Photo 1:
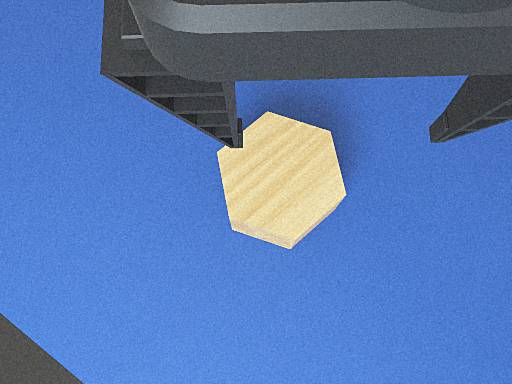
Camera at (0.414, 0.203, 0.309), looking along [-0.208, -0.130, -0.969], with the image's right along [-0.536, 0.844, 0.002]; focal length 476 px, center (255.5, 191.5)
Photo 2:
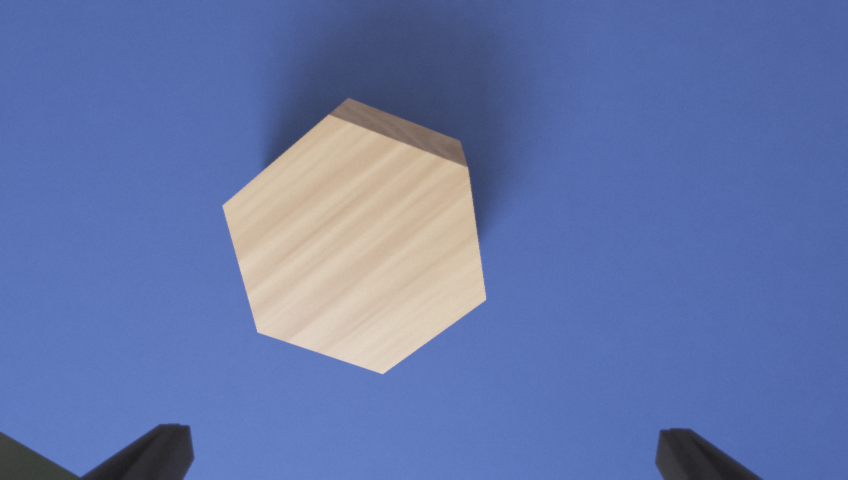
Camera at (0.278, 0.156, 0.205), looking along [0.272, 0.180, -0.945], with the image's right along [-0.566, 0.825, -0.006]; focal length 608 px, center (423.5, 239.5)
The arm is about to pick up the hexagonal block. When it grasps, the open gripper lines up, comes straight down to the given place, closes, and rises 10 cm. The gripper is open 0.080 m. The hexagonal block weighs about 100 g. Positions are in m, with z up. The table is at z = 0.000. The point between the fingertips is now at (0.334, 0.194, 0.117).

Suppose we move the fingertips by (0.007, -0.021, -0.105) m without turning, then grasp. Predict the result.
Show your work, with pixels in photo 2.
Open fingertips: (241, 223) and (482, 225)
Their height above the table: 0.012 m
Way in: clear.
The fingers overlap it by 0.030 m from their tips.
Width at the pads: 0.070 m
Once gripped, the pads press on it about 10° from head-on.
Weight: about 100 g
Center of mass: (364, 230), 0.001 m horizontally from the middle of where it's gripped
The pads can hold that.
Answer: It's held firmly, and lifts cleanly.
